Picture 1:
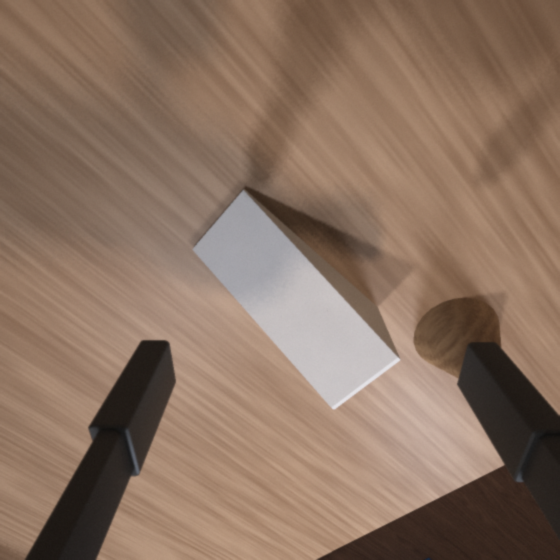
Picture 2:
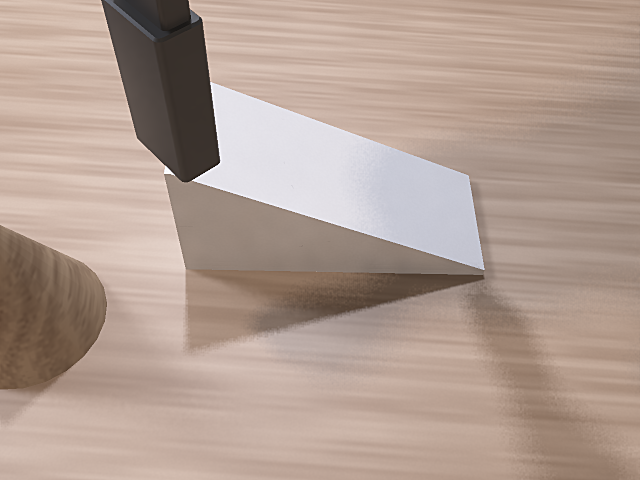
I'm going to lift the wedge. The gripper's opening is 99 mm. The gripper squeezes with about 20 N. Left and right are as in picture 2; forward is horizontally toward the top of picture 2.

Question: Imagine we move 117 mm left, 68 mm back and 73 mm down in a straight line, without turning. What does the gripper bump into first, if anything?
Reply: The wedge
